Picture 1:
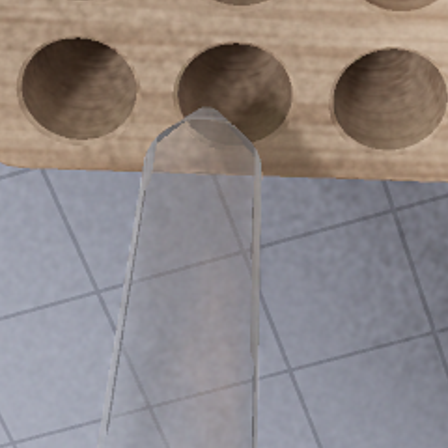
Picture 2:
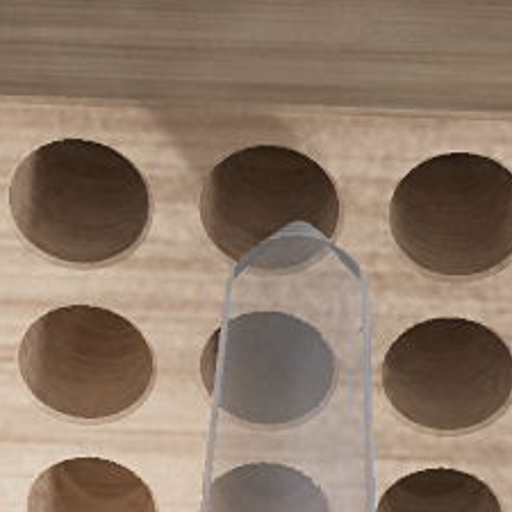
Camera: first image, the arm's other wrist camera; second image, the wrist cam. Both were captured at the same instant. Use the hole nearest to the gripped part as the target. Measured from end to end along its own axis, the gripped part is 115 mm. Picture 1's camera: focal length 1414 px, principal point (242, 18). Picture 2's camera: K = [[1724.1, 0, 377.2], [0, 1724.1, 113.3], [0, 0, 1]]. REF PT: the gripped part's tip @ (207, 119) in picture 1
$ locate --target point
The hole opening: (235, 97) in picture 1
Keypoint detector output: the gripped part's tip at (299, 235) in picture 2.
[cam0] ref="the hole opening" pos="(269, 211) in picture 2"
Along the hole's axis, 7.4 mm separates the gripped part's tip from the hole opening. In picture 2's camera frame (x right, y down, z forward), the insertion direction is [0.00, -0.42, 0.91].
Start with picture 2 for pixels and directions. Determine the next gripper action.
Move the gripped part 4.5 mm left and 0.7 mm farther from the camera. Then slide it straight in.
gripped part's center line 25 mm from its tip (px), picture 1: (199, 200)
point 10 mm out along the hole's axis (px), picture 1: (234, 126)
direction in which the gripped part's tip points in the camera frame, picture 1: [0.02, -0.42, 0.91]
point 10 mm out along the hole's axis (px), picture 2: (264, 246)
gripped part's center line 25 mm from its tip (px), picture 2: (295, 335)
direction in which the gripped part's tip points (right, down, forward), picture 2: [-0.02, -0.42, 0.91]
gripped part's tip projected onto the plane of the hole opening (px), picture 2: (301, 210)
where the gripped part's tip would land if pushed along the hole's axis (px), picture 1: (208, 97)
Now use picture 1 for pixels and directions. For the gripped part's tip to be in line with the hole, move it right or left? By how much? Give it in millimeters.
4.5 mm right
